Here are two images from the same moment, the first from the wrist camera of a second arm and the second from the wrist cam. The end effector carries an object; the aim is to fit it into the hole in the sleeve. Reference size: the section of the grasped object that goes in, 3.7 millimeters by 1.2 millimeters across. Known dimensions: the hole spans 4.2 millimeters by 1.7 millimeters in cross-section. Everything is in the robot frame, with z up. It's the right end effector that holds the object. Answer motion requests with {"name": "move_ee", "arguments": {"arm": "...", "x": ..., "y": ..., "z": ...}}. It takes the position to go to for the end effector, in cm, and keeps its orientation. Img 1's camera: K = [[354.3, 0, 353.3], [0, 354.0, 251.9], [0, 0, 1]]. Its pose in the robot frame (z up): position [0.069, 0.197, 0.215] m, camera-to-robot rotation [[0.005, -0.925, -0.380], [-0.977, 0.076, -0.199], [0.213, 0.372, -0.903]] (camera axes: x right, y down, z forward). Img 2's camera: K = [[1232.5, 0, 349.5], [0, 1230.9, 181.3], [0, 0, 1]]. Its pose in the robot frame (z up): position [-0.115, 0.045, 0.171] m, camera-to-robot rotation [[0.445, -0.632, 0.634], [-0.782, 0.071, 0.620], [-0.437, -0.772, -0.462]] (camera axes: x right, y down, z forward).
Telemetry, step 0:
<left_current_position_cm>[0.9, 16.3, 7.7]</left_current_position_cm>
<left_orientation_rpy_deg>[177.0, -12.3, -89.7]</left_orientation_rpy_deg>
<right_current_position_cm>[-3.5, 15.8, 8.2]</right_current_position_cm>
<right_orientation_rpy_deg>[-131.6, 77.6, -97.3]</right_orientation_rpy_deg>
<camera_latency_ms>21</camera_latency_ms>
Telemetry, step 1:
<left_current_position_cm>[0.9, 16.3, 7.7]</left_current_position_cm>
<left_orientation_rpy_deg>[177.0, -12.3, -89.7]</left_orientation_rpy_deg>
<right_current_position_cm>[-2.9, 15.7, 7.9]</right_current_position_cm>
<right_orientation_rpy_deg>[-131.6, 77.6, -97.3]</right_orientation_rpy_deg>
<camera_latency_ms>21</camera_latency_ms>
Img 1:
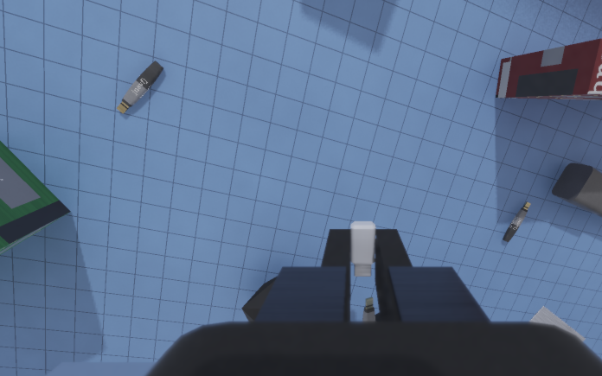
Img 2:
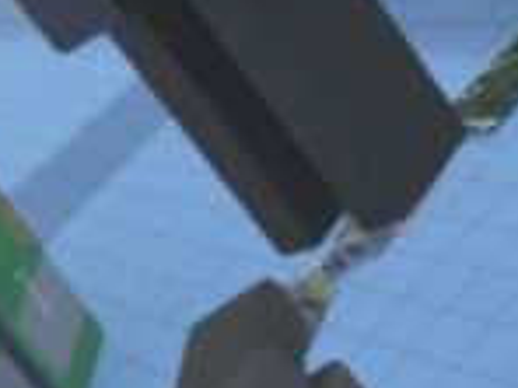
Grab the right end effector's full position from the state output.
[-2.9, 15.7, 7.9]

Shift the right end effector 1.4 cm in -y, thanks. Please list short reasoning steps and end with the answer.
Now at [-2.9, 15.7, 7.9]
Move by [0.0, -1.4, 0.0]
x: -2.9 + 0.0 = -2.9
y: 15.7 - 1.4 = 14.3
z: 7.9 + 0.0 = 7.9
So: {"name": "move_ee", "arguments": {"arm": "right", "x": -2.9, "y": 14.3, "z": 7.9}}

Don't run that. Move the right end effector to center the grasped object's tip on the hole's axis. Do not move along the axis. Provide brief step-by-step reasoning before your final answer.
Now at [-2.9, 15.7, 7.9]
Move by [0.0, 0.3, -0.2]
x: -2.9 + 0.0 = -2.9
y: 15.7 + 0.3 = 16.0
z: 7.9 - 0.2 = 7.7
So: {"name": "move_ee", "arguments": {"arm": "right", "x": -2.9, "y": 16.0, "z": 7.7}}

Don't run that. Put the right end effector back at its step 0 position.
{"name": "move_ee", "arguments": {"arm": "right", "x": -3.5, "y": 15.8, "z": 8.2}}
